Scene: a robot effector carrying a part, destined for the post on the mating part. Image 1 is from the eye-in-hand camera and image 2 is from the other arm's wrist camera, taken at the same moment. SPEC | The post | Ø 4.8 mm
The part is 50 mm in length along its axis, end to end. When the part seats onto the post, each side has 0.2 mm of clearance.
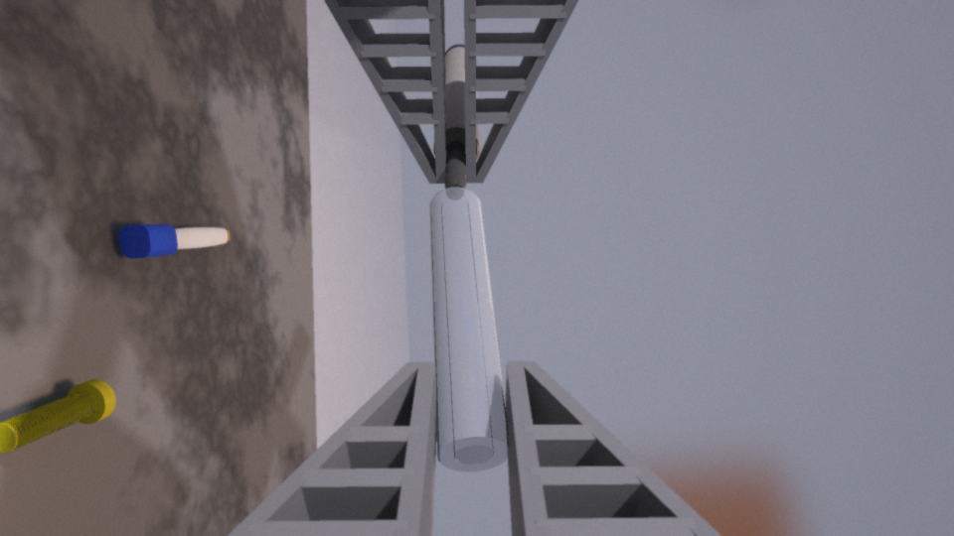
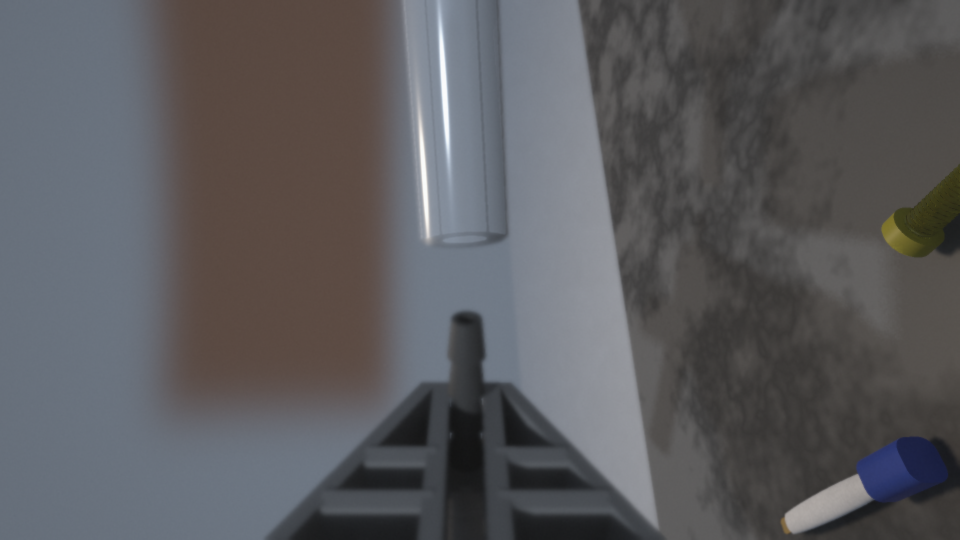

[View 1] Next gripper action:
Tilt the part's rear end 4.1° to the left and 12.4° nearer to the camera, pivoting on its leading end. Shift the part 3 mm further from the camera. Then slide it straight on.
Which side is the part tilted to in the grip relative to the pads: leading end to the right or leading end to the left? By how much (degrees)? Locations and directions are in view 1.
3.5° left
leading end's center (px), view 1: (455, 206)
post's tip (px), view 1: (455, 192)
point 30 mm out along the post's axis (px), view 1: (452, 274)
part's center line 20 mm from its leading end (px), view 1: (461, 285)
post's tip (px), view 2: (466, 318)
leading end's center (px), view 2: (464, 239)
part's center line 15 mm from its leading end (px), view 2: (456, 93)
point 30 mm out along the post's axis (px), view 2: (467, 52)
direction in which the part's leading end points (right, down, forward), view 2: [0.05, 0.97, 0.23]
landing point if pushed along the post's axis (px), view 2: (464, 330)
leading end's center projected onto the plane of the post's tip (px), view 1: (455, 180)
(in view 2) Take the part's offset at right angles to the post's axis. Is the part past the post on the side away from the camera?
No
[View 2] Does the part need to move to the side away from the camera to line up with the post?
Yes
